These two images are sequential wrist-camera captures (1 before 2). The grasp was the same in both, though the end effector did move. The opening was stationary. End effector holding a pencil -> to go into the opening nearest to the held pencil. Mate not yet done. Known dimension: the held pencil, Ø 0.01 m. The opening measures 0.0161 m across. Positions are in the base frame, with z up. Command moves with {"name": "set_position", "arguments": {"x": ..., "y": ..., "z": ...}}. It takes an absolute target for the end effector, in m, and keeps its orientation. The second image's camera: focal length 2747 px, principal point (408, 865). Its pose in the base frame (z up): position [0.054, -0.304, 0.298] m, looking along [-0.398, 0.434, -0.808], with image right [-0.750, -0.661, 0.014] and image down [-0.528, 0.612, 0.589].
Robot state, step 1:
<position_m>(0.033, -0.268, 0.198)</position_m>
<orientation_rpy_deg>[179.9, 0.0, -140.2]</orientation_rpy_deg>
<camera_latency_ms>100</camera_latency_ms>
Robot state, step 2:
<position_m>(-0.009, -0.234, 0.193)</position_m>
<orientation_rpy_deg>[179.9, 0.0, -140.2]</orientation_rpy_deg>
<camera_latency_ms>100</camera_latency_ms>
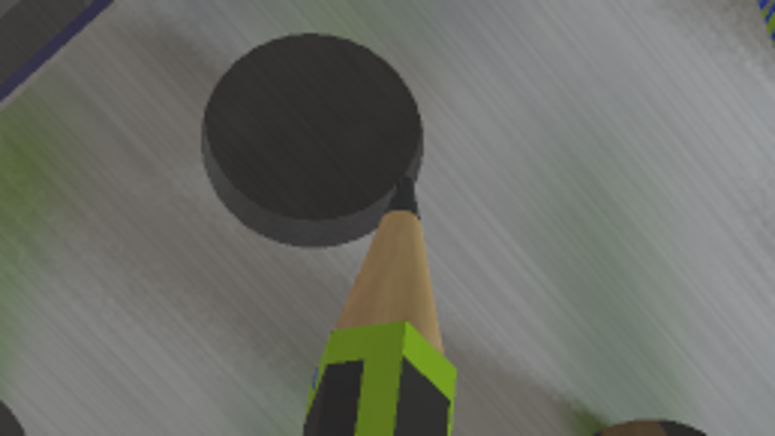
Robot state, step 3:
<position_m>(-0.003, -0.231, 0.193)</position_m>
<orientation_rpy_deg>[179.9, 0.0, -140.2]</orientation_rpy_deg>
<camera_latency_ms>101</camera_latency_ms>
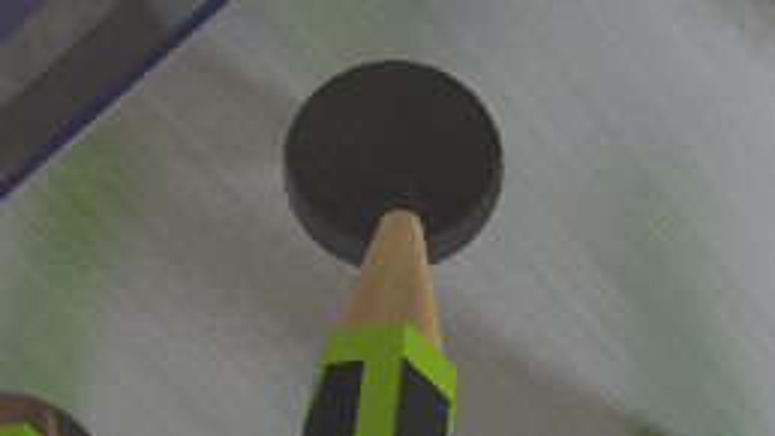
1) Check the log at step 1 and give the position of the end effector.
(0.033, -0.268, 0.198)
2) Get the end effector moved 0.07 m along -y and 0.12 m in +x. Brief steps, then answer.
Now at (-0.003, -0.231, 0.193)
Move by (0.120, -0.070, 0.000)
x: -0.003 + 0.120 = 0.117
y: -0.231 - 0.070 = -0.301
z: 0.193 + 0.000 = 0.193
Answer: {"name": "set_position", "arguments": {"x": 0.117, "y": -0.301, "z": 0.193}}
